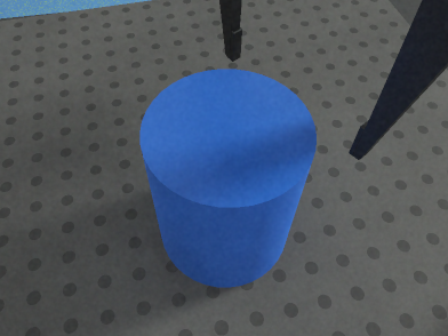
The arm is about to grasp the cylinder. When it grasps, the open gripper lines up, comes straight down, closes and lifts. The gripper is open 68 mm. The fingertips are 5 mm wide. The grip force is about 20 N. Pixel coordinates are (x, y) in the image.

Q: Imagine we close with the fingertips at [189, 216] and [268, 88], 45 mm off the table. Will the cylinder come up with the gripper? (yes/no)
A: no
